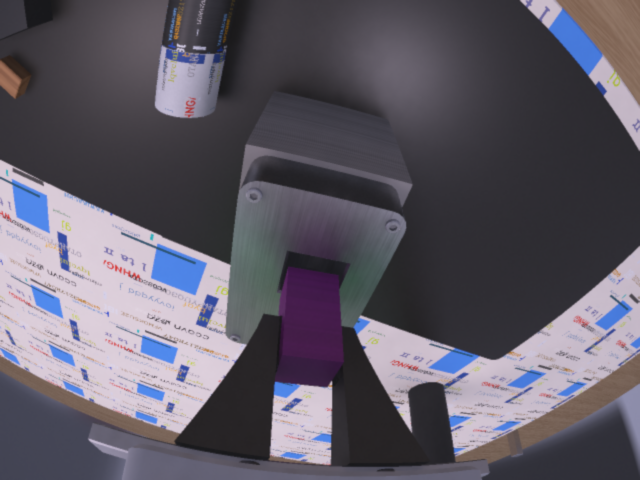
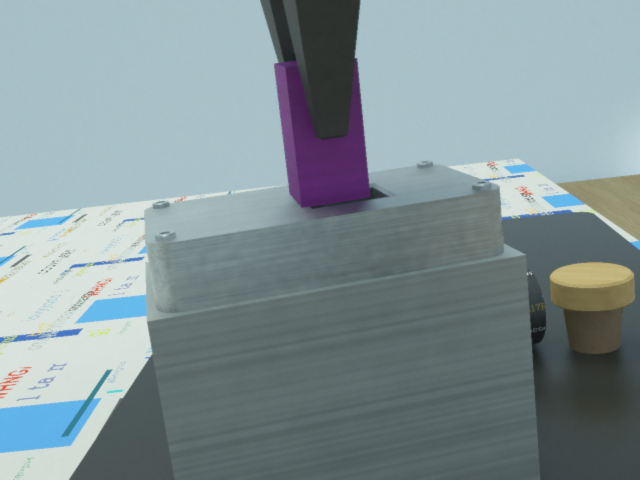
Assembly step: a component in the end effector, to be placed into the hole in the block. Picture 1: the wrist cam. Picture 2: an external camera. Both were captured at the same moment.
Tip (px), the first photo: (307, 287)
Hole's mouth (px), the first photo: (311, 278)
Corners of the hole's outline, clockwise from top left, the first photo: (289, 252), (347, 264), (331, 301), (279, 291)
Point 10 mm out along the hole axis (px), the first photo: (310, 297)
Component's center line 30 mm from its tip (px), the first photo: (306, 349)
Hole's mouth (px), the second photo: (345, 195)
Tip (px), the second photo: (328, 195)
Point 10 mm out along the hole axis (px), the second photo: (341, 162)
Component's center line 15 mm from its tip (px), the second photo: (323, 145)
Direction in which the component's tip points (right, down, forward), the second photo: [0.11, 0.96, 0.27]
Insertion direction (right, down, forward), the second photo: [0.12, 0.97, 0.23]
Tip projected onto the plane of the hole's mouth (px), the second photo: (328, 197)
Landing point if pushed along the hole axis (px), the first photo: (308, 286)

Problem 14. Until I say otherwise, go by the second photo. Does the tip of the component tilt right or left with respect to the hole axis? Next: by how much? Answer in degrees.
Left, 1°

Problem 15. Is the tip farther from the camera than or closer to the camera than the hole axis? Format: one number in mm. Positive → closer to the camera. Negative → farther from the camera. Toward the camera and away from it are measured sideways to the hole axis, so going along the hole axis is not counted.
0.5

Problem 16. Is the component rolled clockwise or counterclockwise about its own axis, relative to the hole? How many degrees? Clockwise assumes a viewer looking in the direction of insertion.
0°

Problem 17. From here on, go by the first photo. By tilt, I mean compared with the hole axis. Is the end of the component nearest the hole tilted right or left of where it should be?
left
